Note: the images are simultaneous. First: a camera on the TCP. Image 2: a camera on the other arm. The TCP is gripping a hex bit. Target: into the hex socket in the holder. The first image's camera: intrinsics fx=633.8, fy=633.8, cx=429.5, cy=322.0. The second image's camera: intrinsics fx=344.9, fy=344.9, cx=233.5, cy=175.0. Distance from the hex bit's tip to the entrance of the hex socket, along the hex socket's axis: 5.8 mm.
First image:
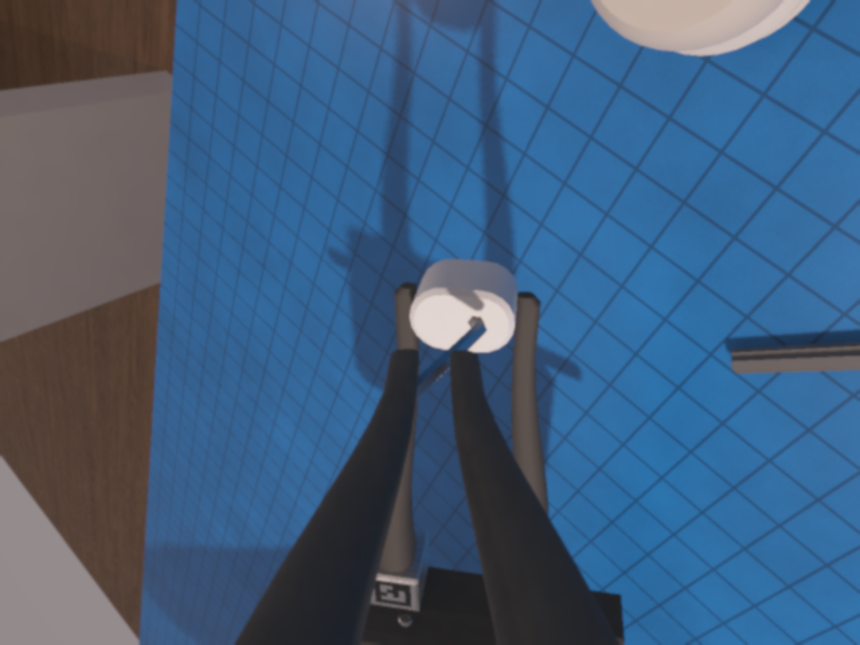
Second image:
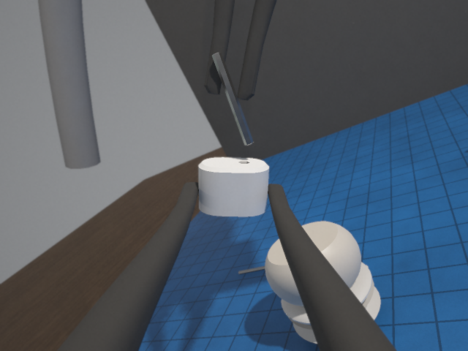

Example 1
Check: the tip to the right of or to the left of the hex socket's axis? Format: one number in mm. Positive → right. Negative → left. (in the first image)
+1.3
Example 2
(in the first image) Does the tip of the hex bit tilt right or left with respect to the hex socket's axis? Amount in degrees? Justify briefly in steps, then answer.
Tip at (481, 327)
20 mm back along its center line: (432, 374)
If it were straight, that would be at (469, 383)
The difference has a component of 39.2 px left
At about 5.37 px/mm, that's 39.2 / 5.37 = 7.3 mm
Its tail end leans asin(7.3 / 20) = 21° that way, so its tip points right
Answer: right, 21°
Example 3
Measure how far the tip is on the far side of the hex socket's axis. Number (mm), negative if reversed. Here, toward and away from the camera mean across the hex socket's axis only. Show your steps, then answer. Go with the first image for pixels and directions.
The first image: tip at (481, 327), hex socket at (476, 322)
The second image: tip at (249, 143), hex socket at (244, 162)
Let g be the gap along the axis, d the offset away from the first image's camera, and s the offset to the right in the first image
s ≈ 1.3 mm
In the first image it looks 0.8 mm out along the axis: 0.52 g + 0.85 d - 0.01 s = 0.8
In the second image it looks 6.3 mm out along the axis: 0.97 g - 0.25 d - 0.03 s = 6.3
Solving: g = 5.9 mm, d = -2.6 mm
Answer: -2.6
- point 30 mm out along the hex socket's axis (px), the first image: (457, 407)
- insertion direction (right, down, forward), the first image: [0.17, -0.51, 0.84]
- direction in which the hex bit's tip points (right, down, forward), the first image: [0.52, -0.43, 0.74]
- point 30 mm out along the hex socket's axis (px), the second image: (246, 68)
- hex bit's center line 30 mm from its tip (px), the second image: (217, 55)
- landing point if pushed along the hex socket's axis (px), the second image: (248, 160)
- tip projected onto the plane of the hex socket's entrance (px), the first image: (484, 314)
